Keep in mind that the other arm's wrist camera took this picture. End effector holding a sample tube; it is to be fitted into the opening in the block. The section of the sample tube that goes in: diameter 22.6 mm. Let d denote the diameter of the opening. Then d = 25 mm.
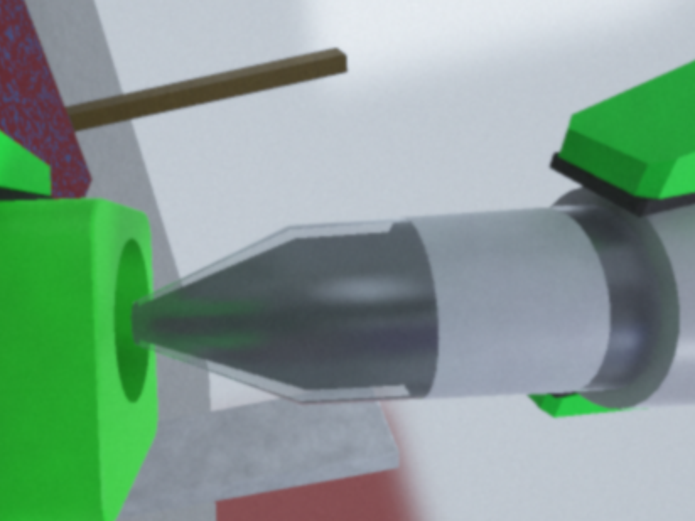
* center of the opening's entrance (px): (135, 319)
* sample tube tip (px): (136, 323)
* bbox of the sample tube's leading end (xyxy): [131, 301, 141, 344]
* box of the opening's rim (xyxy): [114, 238, 150, 402]
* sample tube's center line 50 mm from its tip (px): (531, 299)
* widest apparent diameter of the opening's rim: 164 px
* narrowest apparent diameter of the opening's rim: 37 px
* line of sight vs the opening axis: 77.5°
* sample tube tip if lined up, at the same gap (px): (153, 318)
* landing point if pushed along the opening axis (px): (114, 323)

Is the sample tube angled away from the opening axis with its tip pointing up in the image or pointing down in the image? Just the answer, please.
down

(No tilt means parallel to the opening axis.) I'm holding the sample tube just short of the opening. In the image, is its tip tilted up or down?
Down

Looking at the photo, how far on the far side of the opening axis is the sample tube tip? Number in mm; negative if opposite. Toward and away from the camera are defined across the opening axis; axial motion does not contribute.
-12.2

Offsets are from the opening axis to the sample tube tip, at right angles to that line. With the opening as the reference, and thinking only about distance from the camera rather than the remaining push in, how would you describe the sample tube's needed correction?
Further from the camera

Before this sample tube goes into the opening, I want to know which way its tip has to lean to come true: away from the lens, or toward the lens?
Toward the lens
